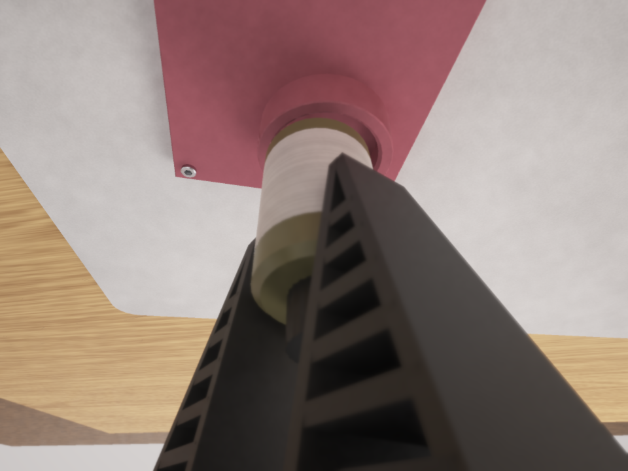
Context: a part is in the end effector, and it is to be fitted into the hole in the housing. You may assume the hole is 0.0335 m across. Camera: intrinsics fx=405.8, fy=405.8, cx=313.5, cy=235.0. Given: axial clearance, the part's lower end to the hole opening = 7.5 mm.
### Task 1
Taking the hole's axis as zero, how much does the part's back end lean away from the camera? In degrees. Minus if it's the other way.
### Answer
-9

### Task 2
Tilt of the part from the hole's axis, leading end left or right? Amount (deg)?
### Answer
2 degrees left

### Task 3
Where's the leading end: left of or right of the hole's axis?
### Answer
left

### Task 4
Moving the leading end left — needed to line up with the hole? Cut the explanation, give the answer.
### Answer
no

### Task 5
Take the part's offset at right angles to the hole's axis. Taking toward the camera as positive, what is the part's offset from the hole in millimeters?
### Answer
6.1 mm

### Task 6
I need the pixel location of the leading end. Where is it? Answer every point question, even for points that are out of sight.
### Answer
[317, 161]

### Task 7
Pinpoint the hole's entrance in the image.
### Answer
[325, 158]

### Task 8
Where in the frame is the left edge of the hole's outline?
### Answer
[272, 158]

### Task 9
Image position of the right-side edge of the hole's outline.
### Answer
[378, 158]

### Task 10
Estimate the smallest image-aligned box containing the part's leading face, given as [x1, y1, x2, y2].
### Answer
[272, 120, 362, 196]

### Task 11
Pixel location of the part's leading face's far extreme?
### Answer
[317, 196]

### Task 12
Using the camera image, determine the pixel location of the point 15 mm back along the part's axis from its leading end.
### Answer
[318, 193]

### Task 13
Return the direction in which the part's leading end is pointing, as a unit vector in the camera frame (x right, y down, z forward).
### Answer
[-0.02, -0.71, 0.71]

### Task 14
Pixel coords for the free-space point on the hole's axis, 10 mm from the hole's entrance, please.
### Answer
[325, 182]

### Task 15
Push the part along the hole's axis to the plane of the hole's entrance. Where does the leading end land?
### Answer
[317, 144]
